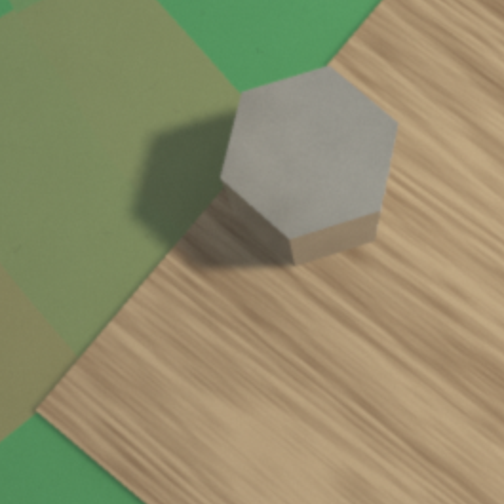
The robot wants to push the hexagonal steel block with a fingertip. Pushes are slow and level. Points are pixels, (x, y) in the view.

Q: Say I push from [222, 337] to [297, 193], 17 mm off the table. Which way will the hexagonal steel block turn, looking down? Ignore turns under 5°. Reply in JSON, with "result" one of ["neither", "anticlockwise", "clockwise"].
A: {"result": "neither"}
